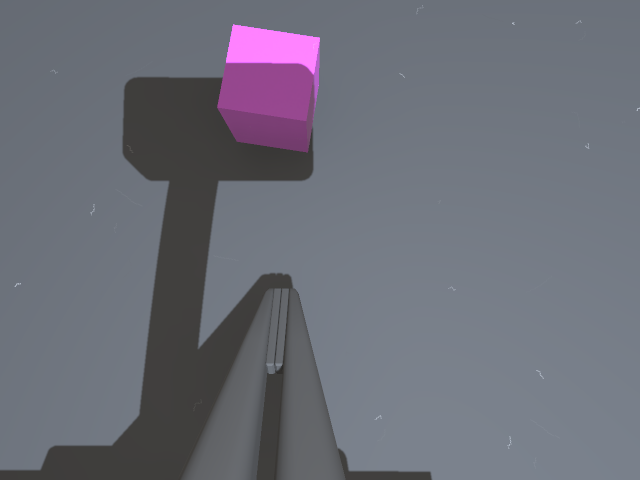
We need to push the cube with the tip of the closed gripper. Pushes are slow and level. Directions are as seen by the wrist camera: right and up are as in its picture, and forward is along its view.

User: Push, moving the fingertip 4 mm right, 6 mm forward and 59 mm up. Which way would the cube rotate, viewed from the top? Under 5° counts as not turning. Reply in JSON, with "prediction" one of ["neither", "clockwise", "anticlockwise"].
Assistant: {"prediction": "anticlockwise"}

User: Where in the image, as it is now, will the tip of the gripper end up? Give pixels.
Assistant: (297, 106)

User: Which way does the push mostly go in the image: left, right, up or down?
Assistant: up

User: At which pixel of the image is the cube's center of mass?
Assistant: (274, 94)

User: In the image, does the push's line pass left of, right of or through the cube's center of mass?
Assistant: Right of it
